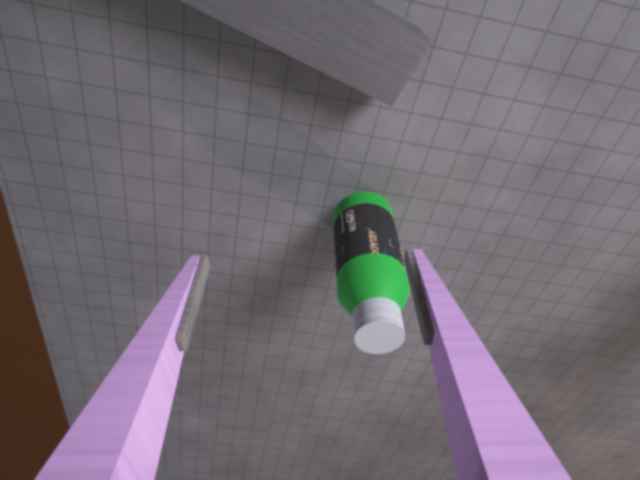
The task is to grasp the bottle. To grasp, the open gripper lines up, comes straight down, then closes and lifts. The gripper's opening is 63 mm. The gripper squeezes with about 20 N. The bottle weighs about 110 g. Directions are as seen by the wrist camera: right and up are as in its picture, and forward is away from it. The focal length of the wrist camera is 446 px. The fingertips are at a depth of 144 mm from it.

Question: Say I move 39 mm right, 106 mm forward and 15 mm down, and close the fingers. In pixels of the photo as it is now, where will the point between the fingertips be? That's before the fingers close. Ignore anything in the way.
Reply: (381, 276)

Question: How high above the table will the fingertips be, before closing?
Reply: 91 mm

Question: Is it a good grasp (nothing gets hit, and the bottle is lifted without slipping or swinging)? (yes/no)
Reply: no

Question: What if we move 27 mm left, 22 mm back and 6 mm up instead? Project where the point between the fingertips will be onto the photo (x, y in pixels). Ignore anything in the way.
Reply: (205, 237)

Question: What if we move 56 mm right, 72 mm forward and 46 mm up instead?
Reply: (426, 155)

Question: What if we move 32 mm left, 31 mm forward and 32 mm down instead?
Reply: (228, 337)

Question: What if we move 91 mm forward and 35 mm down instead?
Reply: (311, 316)
